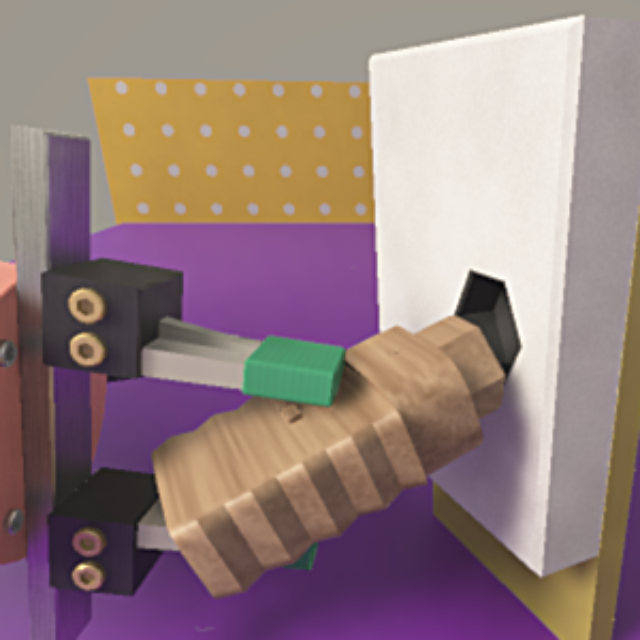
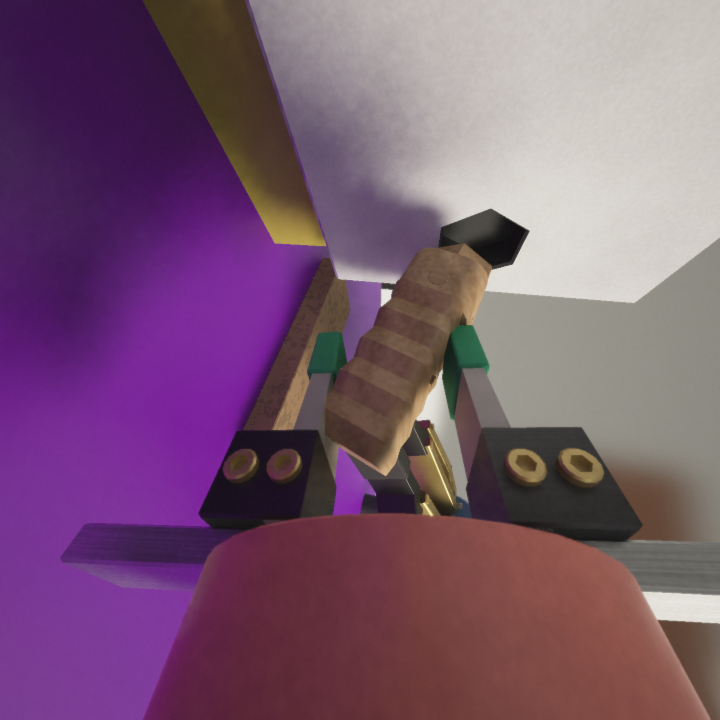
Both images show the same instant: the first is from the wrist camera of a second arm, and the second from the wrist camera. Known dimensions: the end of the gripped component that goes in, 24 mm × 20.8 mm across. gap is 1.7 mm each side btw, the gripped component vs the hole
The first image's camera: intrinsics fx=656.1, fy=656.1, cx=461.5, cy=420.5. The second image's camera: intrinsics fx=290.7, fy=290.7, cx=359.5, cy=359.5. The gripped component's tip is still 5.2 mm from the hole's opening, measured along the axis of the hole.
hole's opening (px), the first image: [485, 330]
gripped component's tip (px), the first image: [478, 359]
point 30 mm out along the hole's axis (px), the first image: [367, 349]
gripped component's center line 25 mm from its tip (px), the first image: [383, 411]
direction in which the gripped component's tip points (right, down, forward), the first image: [0.83, -0.47, 0.28]
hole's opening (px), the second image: [478, 246]
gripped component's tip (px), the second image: [459, 269]
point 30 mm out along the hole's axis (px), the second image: [472, 325]
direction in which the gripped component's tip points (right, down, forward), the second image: [0.51, -0.81, 0.30]
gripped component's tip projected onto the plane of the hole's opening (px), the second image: [460, 257]
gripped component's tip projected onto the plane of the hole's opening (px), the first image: [497, 356]
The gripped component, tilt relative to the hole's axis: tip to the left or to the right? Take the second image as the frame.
right
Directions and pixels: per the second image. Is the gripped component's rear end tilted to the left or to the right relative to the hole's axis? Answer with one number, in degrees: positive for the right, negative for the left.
-19
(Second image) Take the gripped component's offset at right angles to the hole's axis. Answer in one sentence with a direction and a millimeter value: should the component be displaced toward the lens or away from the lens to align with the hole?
It should be displaced 5 mm toward the lens.
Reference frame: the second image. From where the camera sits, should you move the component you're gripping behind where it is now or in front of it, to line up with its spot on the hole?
In front
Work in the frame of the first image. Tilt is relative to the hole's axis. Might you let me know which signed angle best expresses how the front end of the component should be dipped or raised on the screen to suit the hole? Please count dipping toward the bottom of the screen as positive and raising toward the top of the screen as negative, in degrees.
+17°
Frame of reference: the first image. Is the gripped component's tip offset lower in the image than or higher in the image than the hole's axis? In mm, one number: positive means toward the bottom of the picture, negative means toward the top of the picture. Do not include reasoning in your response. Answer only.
7
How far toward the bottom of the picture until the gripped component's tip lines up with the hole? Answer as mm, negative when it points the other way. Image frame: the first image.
-7
